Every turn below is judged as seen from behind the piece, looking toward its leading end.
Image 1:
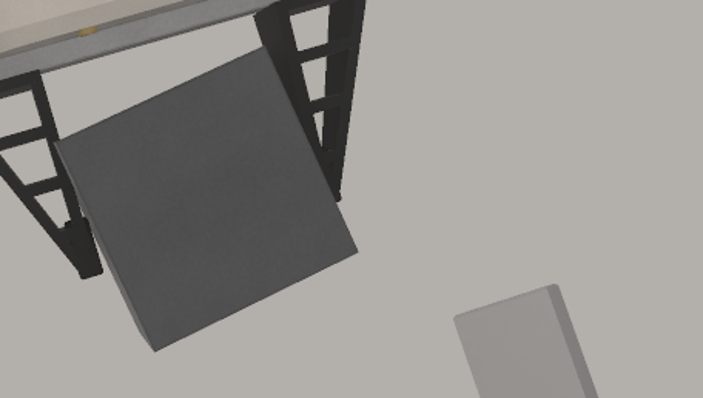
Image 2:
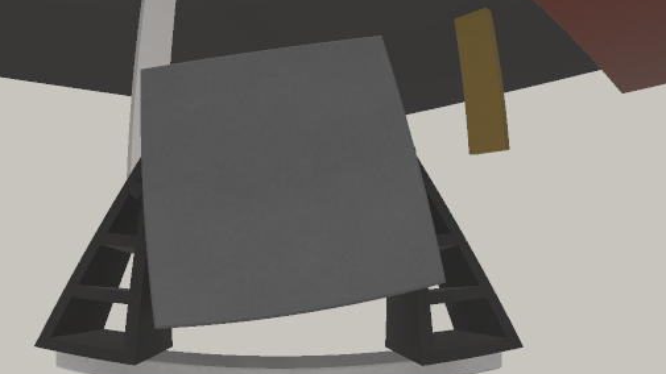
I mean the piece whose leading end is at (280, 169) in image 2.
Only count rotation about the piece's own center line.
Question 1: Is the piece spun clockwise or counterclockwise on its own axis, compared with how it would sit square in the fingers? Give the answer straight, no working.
Clockwise
